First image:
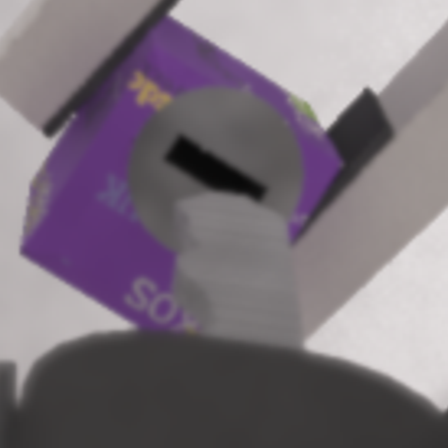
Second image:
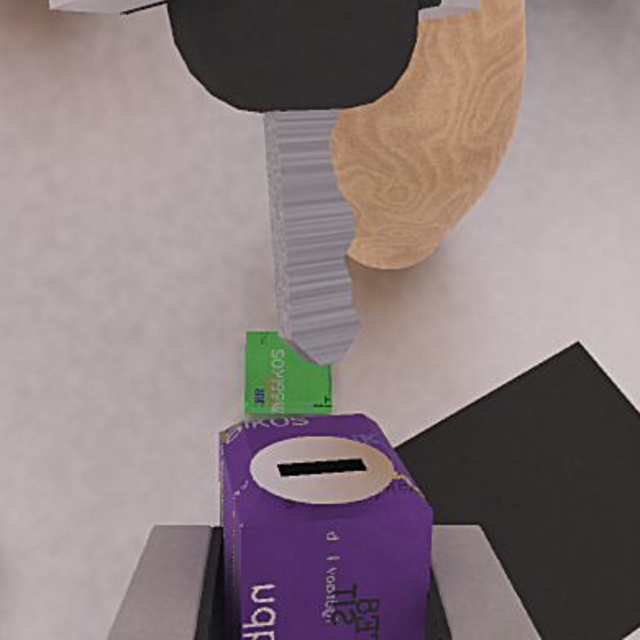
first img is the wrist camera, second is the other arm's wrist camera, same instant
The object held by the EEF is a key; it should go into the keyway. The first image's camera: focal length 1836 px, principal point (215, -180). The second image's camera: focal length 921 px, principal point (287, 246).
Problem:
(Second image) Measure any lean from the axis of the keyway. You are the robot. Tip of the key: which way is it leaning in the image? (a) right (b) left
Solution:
a

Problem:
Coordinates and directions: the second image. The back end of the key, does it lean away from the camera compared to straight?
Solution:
Yes
